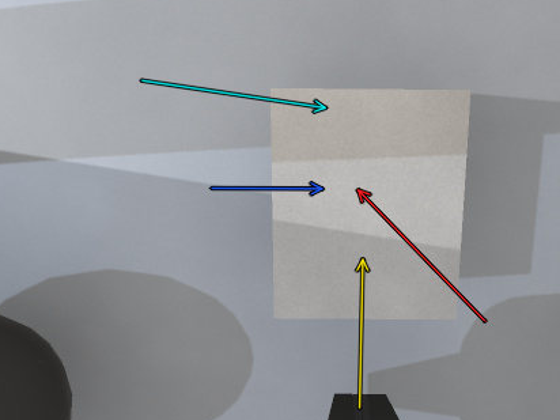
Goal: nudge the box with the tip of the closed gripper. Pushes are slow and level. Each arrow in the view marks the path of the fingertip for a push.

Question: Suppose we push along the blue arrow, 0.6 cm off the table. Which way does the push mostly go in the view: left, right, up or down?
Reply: right

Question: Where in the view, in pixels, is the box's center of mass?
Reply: [364, 197]

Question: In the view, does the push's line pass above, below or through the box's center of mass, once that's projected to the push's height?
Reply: Through it

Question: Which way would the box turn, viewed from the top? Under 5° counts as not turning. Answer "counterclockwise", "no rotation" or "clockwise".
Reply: no rotation
